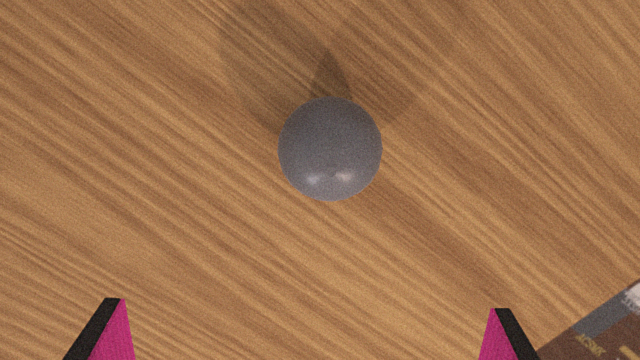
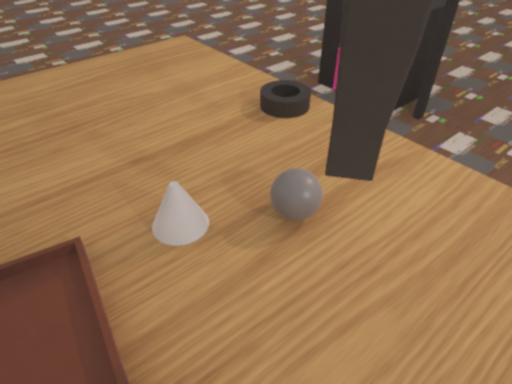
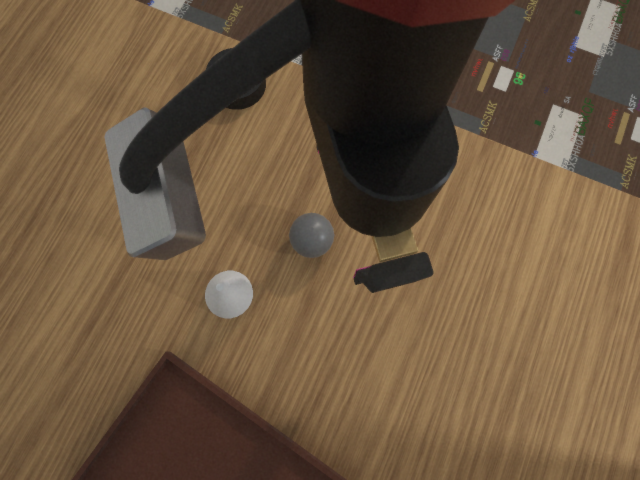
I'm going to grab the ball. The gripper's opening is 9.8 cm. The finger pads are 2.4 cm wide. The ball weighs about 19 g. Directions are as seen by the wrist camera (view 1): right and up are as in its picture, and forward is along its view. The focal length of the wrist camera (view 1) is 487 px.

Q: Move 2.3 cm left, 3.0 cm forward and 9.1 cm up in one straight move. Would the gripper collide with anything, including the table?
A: No

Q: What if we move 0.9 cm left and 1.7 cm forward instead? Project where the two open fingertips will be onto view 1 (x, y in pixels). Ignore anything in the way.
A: [122, 314] and [435, 322]

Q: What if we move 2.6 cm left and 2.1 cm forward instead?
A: [74, 311] and [379, 319]

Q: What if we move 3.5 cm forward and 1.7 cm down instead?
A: [170, 349] and [449, 356]

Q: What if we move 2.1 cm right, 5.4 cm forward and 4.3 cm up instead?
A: [237, 176] and [489, 184]

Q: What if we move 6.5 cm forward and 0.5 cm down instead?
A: [192, 295] and [430, 301]
